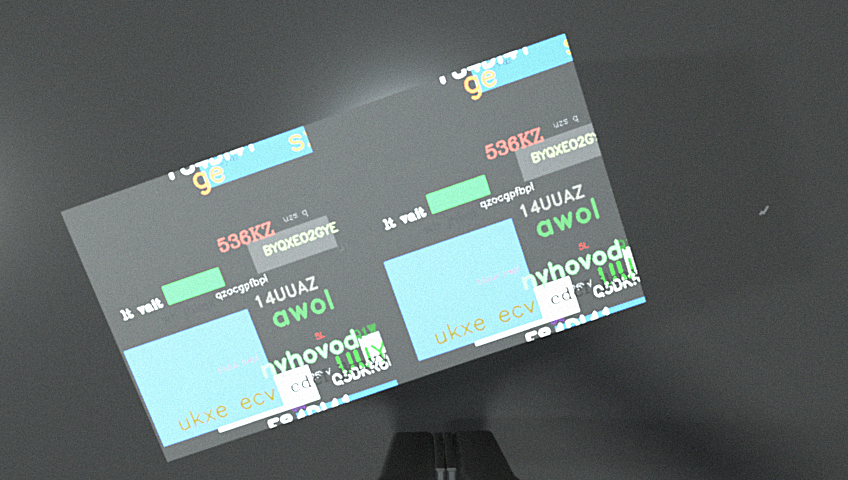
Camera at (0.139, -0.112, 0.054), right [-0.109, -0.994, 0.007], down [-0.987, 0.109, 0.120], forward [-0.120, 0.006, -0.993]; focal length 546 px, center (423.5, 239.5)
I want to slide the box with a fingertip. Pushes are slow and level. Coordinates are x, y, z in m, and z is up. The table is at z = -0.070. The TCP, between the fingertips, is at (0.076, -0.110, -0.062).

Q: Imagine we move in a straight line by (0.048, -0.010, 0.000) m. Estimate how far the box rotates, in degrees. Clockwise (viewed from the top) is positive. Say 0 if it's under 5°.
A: -20

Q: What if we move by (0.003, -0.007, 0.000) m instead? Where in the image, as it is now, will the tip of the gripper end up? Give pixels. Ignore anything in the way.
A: (471, 438)
